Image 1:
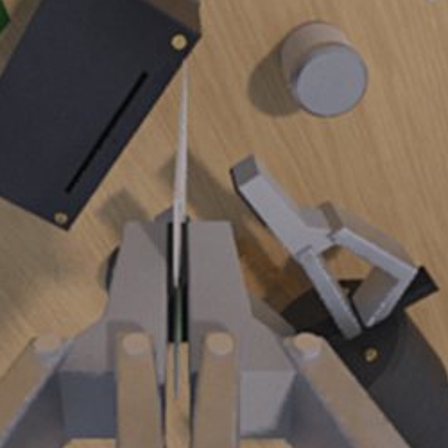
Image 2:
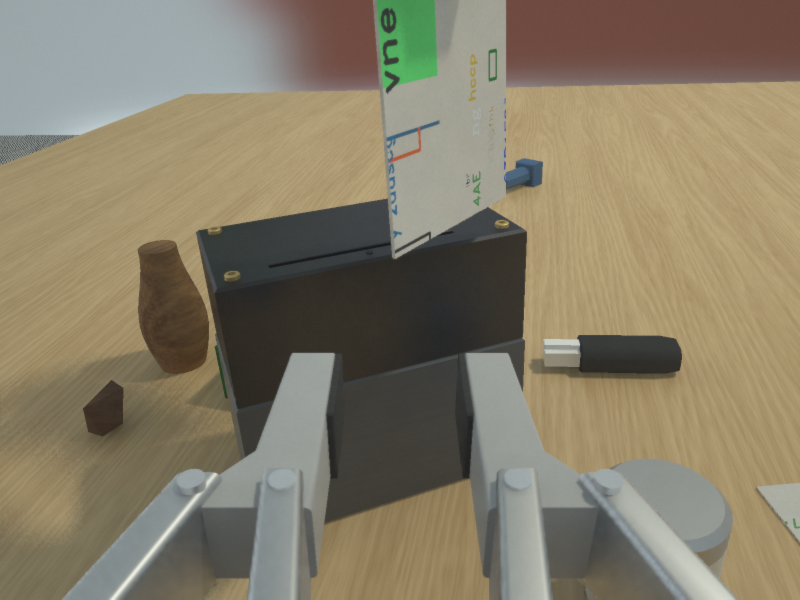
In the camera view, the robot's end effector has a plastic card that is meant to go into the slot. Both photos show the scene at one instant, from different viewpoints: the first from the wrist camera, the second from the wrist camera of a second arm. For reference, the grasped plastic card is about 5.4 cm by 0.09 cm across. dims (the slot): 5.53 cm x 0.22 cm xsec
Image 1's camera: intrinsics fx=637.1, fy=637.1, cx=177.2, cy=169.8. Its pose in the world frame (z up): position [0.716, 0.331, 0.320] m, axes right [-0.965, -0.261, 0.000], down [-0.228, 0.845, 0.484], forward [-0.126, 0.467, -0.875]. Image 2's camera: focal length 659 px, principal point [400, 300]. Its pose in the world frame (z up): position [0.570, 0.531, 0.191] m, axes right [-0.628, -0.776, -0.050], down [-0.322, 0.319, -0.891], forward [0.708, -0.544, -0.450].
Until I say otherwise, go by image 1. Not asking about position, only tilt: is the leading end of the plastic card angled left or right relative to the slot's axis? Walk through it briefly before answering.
Leading end at [184, 138]
50 mm back along its center line: [180, 219]
If it were straight, that would be at [186, 222]
The difference has a component of 6.4 px left
At about 3.8 px/mm, that's 6.4 / 3.8 = 1.7 mm
Its rear end leans asin(1.7 / 50) = 2° that way, so its leading end points right
Final answer: right
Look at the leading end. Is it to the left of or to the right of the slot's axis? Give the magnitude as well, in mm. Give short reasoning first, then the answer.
Leading end at [184, 138], slot at [104, 135]
Gap along the axis ≈ 10.6 mm
Pushed straight in, it lands at [184, 124]
Its miss has a component of 78.2 px right
Scale that way ≈ 2.88 px/mm
Offset = 78.2 / 2.88 = 27.2 mm
Final answer: 27.2 mm right
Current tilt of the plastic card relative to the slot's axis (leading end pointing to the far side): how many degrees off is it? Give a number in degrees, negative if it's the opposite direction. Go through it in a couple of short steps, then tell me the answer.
Leading end at [184, 138]
50 mm back along its center line: [180, 219]
If it were straight, that would be at [186, 222]
The difference has a component of 2.2 px to the near side
At about 3.2 px/mm, that's 2.2 / 3.2 = 0.7 mm
Its rear end leans asin(0.7 / 50) = 1° that way, so its leading end points to the far side
Final answer: 1
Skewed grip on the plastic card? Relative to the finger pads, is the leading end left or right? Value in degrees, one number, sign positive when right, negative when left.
2
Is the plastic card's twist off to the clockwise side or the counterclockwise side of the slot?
counterclockwise
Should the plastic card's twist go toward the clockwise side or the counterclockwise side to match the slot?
clockwise
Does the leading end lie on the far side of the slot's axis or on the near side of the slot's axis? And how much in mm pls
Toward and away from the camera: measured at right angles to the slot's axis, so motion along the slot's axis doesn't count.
7.5 mm to the near side
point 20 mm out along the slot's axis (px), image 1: [98, 163]
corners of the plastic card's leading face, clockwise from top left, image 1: [183, 64], [186, 64], [185, 204], [183, 204]
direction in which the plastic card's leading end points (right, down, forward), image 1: [0.03, -0.47, 0.88]
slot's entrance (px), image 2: [365, 248]
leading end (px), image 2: [455, 224]
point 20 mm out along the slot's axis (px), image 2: [359, 180]
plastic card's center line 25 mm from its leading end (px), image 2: [452, 127]
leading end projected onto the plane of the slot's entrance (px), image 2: [455, 262]
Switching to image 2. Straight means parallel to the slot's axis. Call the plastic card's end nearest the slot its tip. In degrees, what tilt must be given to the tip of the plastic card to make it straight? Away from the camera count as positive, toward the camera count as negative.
+2°
